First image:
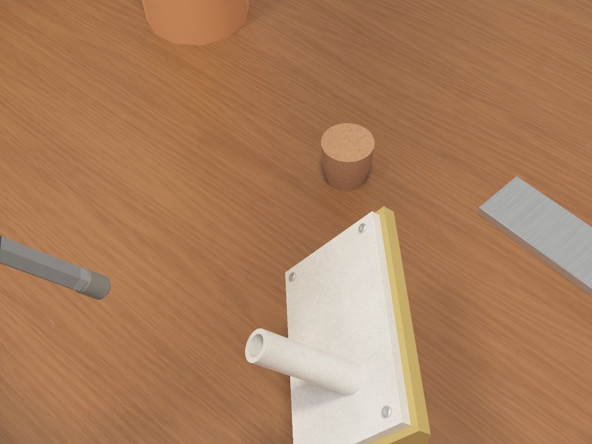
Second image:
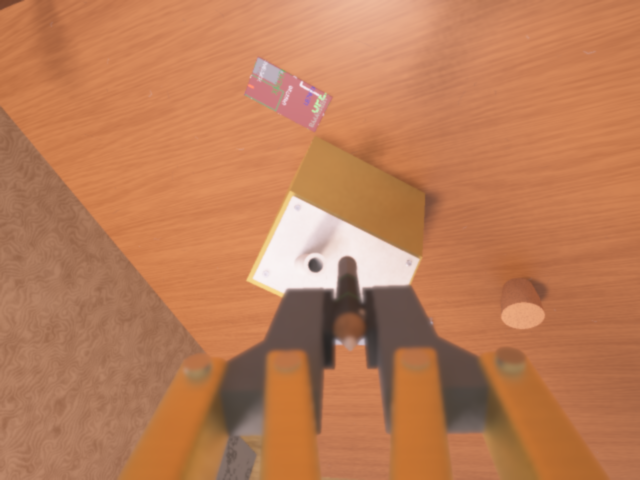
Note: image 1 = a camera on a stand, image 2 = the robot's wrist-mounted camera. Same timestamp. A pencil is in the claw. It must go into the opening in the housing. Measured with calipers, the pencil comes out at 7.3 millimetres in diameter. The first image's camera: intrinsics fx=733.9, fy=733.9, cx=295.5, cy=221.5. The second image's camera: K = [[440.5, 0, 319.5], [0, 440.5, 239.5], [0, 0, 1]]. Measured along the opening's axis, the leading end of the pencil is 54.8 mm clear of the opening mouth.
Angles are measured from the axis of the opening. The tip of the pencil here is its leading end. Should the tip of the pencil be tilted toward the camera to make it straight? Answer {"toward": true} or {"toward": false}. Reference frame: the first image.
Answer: {"toward": true}

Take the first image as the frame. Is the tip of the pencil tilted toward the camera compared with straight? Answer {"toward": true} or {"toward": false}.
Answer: {"toward": false}

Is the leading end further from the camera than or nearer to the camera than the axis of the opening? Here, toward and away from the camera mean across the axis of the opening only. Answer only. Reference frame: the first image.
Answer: Further

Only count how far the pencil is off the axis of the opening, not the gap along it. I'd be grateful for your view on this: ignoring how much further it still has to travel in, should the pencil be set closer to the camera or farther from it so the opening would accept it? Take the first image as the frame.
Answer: closer
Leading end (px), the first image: (104, 289)
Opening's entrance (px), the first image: (255, 345)
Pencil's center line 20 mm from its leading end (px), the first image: (48, 267)
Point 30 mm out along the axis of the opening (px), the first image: (179, 318)
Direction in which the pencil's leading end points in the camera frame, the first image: [0.57, 0.36, 0.74]
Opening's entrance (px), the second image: (315, 265)
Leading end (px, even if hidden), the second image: (347, 264)
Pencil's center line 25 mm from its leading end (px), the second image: (347, 277)
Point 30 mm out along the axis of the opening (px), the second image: (326, 265)
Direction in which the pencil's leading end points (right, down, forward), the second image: [0.06, -0.11, 0.99]
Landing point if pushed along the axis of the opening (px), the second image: (321, 263)
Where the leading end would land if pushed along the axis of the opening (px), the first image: (252, 341)

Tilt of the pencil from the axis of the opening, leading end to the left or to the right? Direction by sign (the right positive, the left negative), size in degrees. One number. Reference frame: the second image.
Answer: 13
